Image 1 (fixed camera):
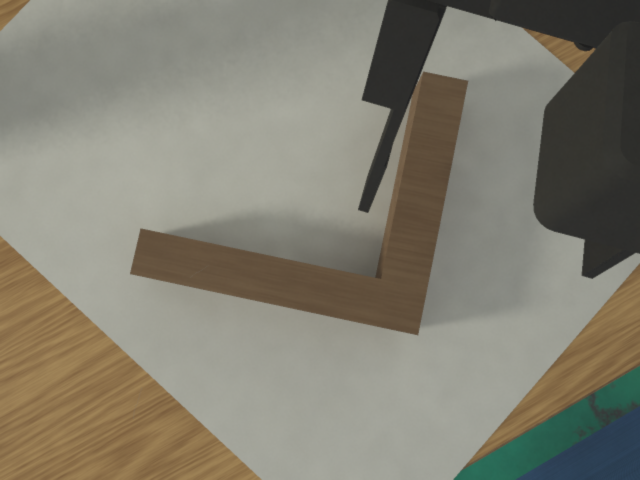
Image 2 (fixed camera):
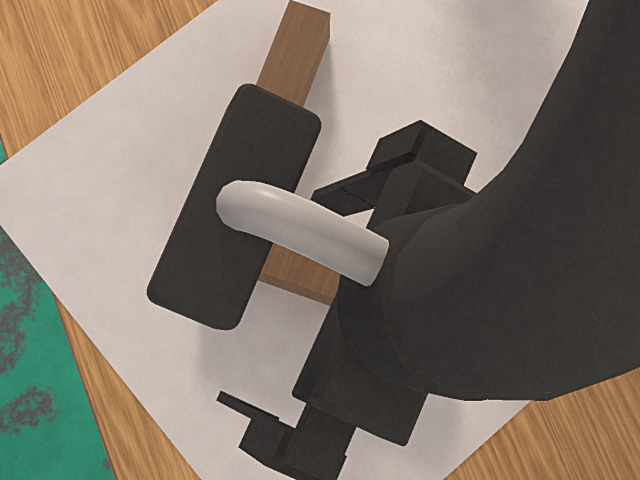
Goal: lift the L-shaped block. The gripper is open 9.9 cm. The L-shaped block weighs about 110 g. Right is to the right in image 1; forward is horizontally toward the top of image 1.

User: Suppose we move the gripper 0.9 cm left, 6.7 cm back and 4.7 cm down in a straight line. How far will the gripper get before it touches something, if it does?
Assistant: About 4.1 cm
